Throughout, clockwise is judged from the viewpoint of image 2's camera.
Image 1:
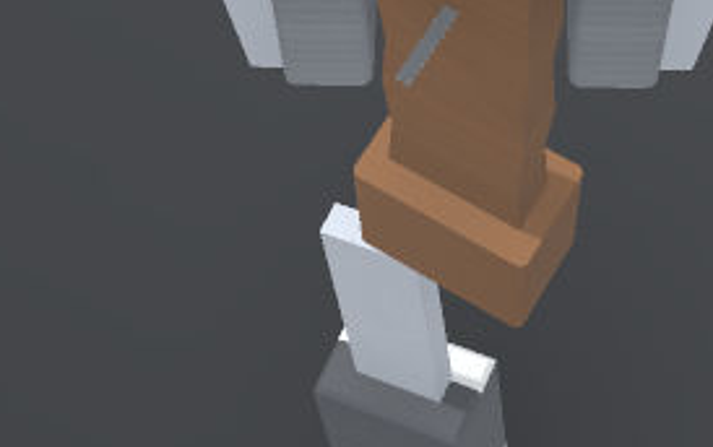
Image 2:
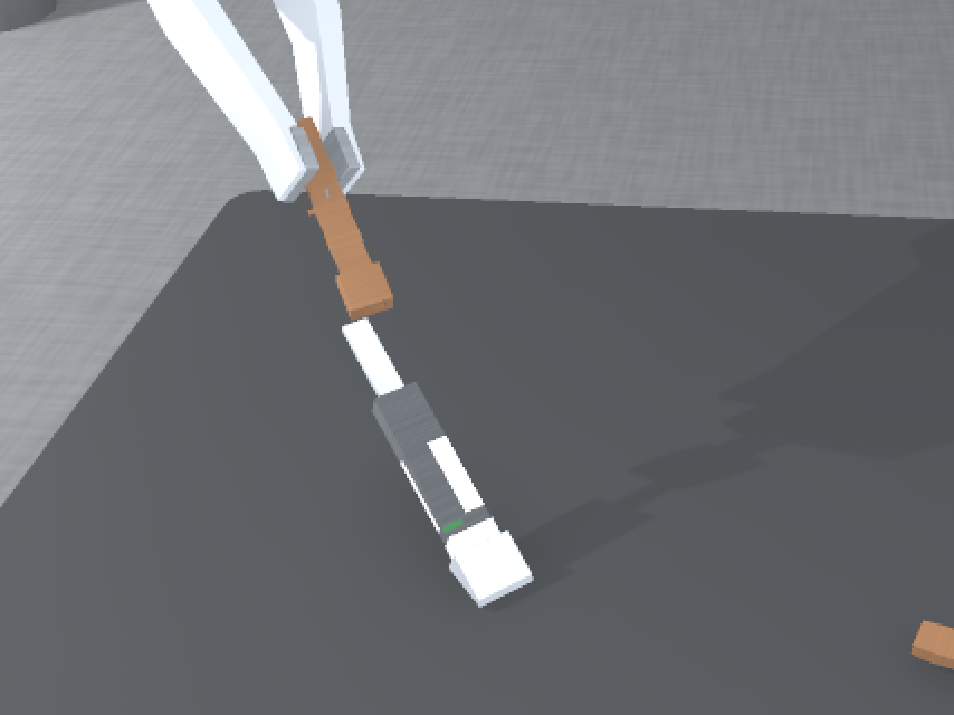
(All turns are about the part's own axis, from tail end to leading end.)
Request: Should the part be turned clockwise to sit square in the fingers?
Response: Yes
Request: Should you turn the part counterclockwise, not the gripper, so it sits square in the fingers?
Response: No
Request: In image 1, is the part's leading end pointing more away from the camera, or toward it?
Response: Away
